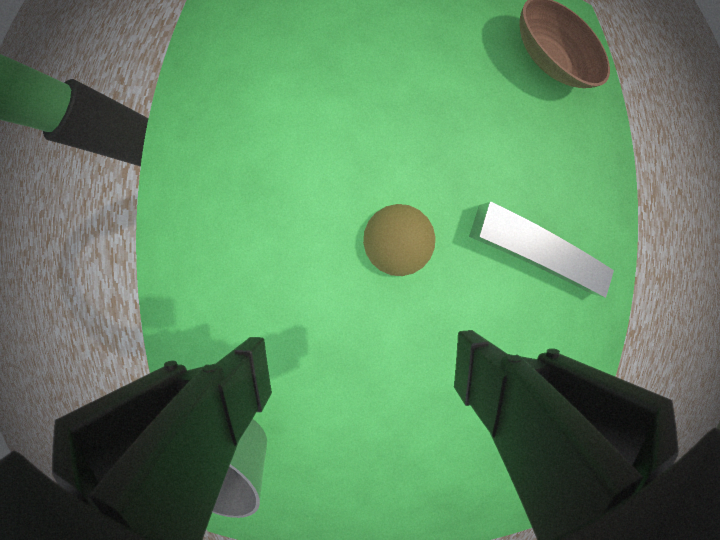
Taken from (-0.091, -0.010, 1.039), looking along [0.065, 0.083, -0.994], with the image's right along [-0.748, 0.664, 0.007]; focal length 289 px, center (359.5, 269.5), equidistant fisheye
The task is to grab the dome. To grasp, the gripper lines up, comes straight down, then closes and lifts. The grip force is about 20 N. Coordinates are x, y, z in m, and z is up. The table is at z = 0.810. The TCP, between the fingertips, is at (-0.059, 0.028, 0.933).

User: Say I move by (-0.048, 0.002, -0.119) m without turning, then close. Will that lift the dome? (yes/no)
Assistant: yes

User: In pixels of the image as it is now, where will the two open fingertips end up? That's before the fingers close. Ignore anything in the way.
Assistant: (358, 265) and (453, 262)

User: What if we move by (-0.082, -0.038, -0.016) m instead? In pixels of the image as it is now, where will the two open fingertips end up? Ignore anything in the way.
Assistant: (356, 167) and (518, 173)

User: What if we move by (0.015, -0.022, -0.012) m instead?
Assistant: (223, 338) and (391, 338)
